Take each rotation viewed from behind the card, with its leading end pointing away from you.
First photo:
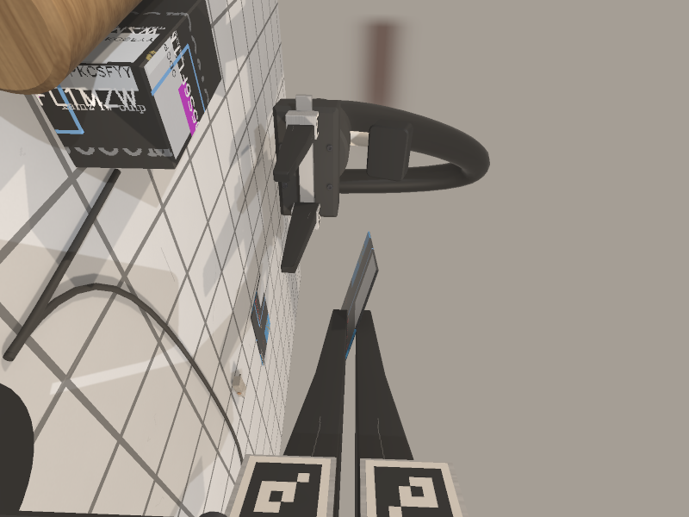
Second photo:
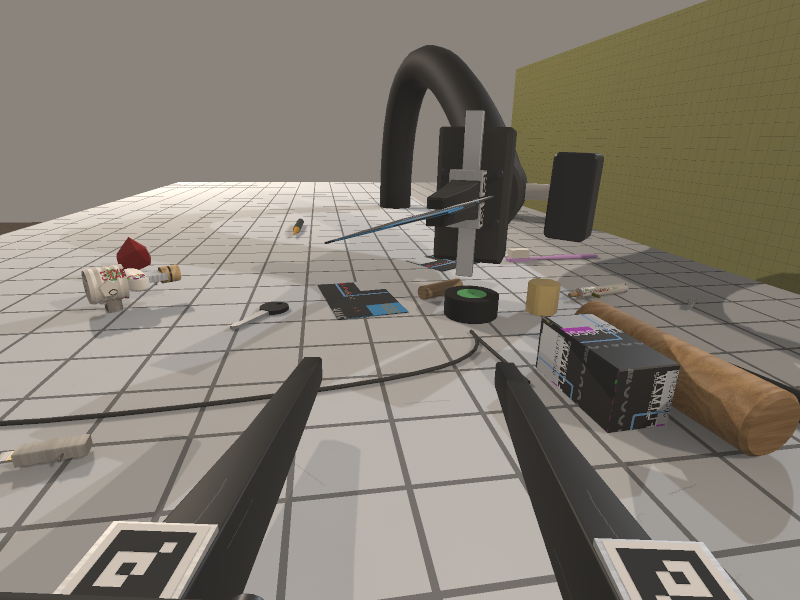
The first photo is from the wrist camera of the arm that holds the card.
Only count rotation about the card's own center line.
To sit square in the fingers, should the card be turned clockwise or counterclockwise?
Counterclockwise

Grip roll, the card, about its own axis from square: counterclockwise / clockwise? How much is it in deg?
Clockwise, 17 degrees
